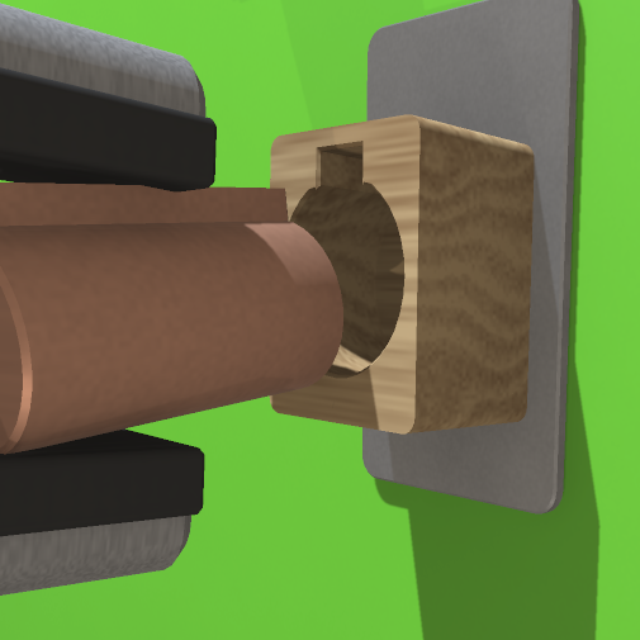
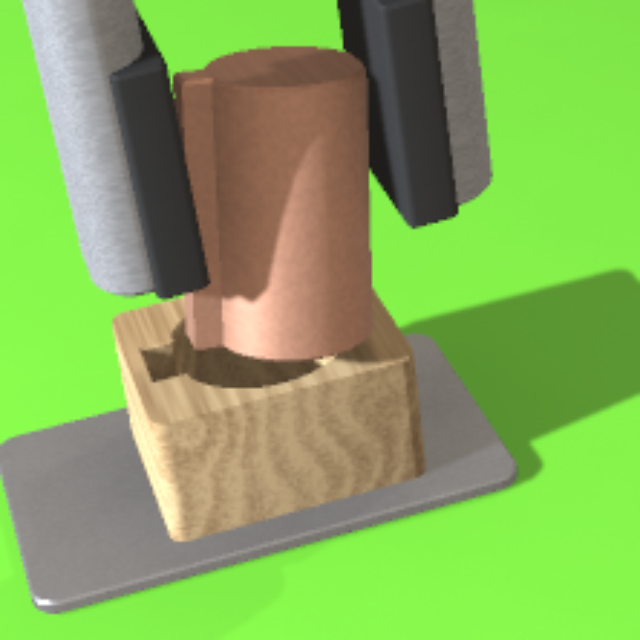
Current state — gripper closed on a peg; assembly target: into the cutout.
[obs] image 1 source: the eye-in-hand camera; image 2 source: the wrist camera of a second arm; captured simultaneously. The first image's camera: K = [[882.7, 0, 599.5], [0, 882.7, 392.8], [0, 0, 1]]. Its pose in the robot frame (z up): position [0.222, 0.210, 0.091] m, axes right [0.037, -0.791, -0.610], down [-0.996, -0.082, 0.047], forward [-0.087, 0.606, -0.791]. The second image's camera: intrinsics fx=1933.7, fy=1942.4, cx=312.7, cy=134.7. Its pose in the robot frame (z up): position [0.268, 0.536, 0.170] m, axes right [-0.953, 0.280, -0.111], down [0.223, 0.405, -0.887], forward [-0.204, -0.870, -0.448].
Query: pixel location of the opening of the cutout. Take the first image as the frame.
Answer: (337, 276)
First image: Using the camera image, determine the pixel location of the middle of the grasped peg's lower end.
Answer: (283, 304)
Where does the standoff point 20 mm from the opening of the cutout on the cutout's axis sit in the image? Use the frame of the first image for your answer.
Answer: (183, 265)
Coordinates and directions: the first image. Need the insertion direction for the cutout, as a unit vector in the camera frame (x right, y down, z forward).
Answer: [0.61, -0.05, 0.79]
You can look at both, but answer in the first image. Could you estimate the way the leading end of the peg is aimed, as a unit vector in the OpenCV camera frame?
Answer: [0.49, -0.18, 0.85]
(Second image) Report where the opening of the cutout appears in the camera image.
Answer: (258, 335)
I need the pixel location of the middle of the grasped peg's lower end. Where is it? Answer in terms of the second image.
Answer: (293, 331)
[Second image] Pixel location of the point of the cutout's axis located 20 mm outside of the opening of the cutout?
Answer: (240, 213)
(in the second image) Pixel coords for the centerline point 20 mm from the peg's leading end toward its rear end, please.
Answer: (288, 194)
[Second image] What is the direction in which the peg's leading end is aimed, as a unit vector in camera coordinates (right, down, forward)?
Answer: [0.03, 0.96, 0.29]
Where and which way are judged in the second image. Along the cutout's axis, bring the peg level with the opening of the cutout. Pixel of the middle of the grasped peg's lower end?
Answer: (296, 352)
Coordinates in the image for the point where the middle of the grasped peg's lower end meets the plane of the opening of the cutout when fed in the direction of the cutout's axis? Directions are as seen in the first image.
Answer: (307, 305)
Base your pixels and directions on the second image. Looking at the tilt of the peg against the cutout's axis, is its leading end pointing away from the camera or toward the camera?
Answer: Toward
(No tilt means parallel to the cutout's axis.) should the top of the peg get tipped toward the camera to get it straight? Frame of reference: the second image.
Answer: yes
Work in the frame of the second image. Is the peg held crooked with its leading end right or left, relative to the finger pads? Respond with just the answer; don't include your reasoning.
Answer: Left
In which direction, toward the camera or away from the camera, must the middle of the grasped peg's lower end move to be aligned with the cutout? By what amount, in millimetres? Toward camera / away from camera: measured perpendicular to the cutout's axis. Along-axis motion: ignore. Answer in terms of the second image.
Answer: 5.6 mm away
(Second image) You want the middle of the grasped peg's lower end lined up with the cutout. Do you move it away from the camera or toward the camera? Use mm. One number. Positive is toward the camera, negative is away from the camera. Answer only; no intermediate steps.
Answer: -5.6
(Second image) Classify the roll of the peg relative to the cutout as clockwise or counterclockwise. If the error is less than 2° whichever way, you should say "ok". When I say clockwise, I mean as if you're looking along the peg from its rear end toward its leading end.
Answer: ok
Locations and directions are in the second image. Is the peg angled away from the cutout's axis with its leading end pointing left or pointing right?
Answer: Left
